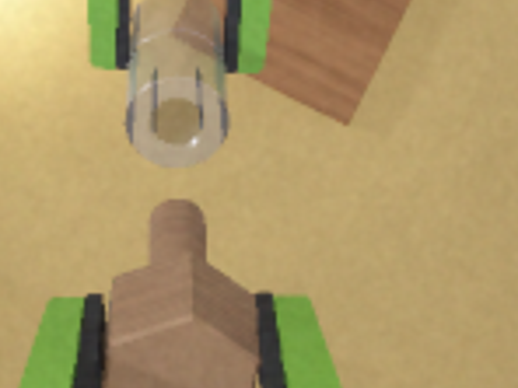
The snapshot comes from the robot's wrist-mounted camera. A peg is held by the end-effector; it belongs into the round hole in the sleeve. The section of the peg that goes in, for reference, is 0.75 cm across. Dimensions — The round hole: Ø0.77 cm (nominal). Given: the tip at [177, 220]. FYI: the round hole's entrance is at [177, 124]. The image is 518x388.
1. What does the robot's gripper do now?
It's lined up and straight, so push it straight in.
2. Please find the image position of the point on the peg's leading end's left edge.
[153, 221]
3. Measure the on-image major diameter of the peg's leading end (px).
48 px
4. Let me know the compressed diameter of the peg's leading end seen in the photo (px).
41 px
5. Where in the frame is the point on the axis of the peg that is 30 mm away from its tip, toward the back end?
[178, 361]
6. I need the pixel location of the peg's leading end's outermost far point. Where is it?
[177, 241]
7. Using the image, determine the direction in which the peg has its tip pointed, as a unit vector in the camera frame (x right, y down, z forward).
[0.00, -0.36, 0.93]
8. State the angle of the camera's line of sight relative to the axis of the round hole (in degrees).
28 deg
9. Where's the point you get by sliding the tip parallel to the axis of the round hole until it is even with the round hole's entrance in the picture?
[176, 124]
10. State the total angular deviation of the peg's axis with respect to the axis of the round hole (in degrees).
0 deg
